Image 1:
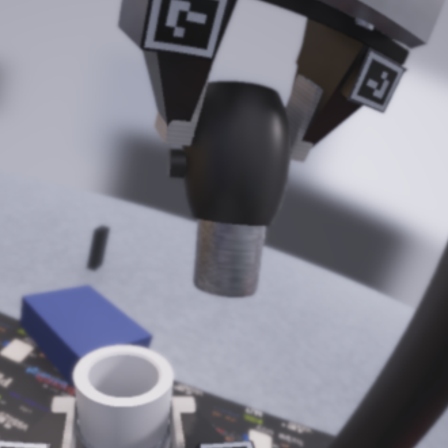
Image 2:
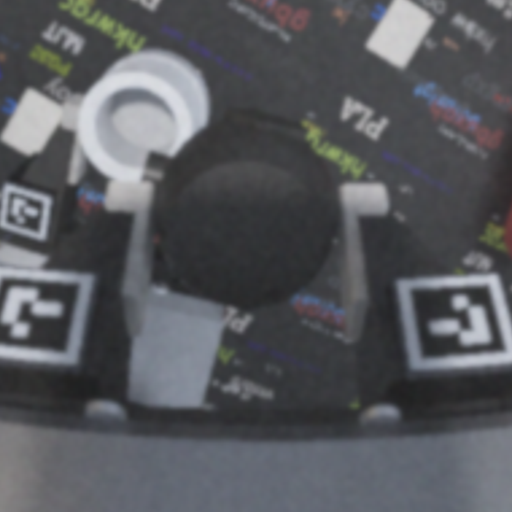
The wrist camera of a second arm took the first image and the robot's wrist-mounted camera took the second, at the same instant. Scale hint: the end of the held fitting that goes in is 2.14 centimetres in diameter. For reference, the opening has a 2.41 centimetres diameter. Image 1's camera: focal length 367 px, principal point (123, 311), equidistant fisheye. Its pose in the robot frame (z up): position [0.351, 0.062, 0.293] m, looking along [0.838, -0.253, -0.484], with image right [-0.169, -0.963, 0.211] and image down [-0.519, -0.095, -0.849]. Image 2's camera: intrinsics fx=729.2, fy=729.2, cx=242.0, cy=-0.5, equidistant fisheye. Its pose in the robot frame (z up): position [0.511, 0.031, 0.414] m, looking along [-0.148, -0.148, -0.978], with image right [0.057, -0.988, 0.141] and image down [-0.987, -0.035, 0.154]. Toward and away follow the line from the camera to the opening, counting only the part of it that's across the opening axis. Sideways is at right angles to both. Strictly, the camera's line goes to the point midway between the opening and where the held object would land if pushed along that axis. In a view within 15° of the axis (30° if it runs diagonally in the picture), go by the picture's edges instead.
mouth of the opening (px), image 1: (123, 372)
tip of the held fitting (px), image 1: (224, 287)
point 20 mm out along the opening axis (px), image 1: (123, 321)
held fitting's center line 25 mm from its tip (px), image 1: (232, 210)
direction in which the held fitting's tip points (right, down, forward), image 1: [-0.02, 0.93, 0.37]
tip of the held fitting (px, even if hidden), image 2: (247, 161)
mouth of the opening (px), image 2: (134, 129)
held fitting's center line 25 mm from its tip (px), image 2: (246, 184)
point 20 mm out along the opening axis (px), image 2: (118, 148)
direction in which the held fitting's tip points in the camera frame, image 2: [0.01, 0.02, 1.00]
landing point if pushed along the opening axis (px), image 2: (252, 132)
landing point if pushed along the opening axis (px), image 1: (214, 358)
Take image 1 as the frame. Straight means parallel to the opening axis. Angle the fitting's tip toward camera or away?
away
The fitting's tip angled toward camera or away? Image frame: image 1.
toward
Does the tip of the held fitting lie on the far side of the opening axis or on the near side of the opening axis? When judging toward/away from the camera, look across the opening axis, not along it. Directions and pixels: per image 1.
far side
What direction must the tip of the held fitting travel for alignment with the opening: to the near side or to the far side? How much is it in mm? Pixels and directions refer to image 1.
12.8 mm to the near side
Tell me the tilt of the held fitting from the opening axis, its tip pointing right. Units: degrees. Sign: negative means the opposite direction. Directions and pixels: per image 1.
0
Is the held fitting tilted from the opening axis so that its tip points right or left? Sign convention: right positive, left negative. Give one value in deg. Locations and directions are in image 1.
0
